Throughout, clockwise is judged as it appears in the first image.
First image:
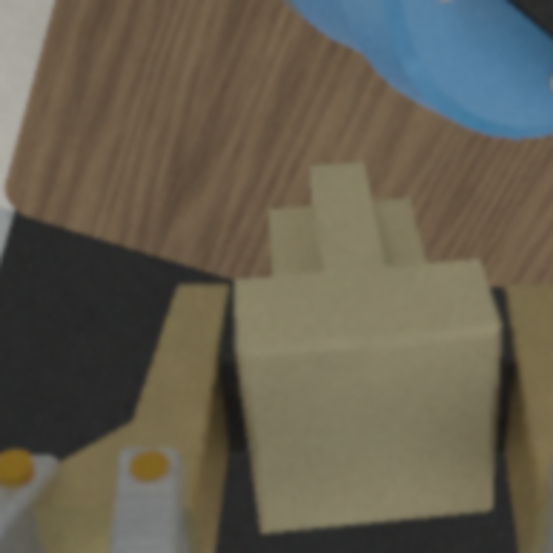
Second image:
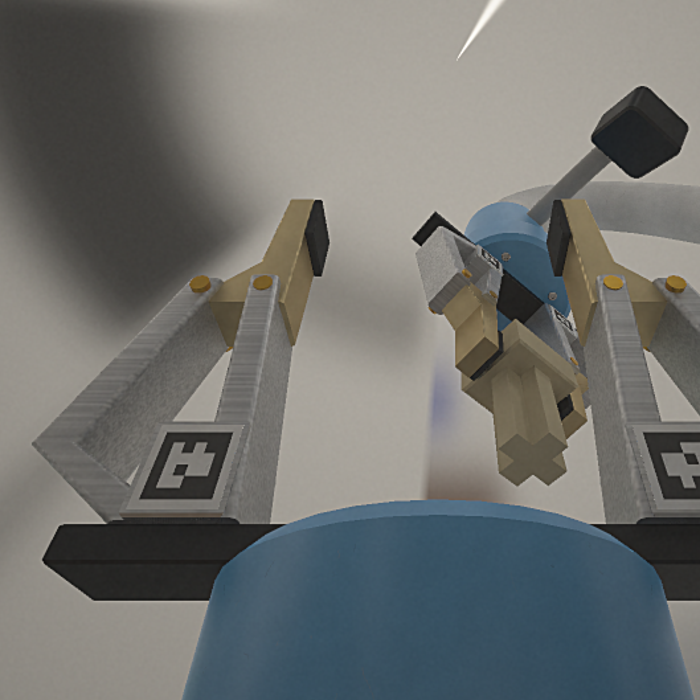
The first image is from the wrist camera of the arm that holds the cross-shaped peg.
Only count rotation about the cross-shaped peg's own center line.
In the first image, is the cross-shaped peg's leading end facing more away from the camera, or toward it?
away
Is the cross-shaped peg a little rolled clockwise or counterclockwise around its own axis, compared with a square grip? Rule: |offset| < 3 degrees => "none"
none
